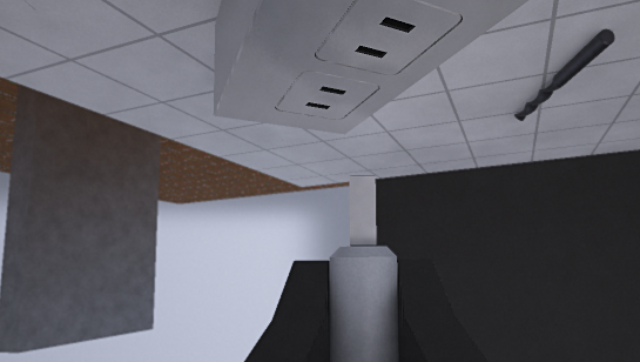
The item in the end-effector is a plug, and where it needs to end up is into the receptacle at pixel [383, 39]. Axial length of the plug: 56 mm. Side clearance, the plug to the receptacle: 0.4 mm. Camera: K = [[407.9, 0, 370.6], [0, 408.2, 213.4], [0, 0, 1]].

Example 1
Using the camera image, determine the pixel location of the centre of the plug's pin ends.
(362, 180)
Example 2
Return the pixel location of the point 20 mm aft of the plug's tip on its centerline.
(362, 257)
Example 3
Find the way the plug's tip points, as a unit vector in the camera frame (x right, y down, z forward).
[-0.01, -0.99, 0.10]
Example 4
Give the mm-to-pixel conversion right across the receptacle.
4.2
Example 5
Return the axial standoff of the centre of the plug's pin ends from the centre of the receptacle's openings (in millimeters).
31.8
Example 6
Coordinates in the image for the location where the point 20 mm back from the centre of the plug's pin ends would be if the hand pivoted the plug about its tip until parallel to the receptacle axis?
(364, 257)
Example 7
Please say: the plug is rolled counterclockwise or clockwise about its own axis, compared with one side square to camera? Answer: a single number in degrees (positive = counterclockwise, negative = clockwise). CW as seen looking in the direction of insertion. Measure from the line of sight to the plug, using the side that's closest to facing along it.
-1
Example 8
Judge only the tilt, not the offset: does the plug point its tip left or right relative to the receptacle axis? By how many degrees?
1° right
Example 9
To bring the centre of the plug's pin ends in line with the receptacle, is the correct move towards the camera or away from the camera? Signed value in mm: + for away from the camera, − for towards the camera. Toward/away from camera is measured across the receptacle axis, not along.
-11.7
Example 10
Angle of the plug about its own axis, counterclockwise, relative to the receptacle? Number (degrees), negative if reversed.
+27
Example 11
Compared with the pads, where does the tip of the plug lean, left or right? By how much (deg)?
0°
